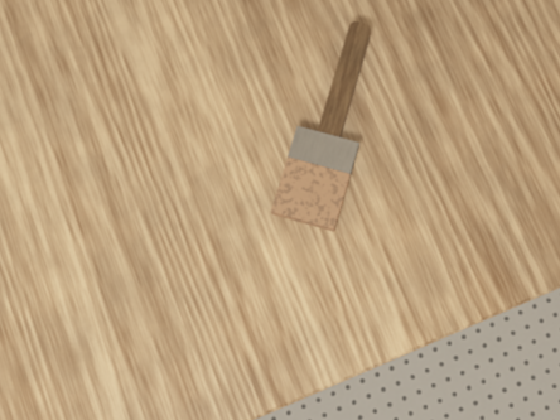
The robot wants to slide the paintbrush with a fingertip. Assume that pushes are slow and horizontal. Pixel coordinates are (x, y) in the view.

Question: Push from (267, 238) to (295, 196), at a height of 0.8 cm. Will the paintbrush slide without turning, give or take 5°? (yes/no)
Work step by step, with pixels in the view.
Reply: In the view, it goes mostly up.
The center of mass is at (326, 141).
The push's line passes through the center of mass.
Pushing up, through the center of mass, slides it with almost no turn.
Answer: yes
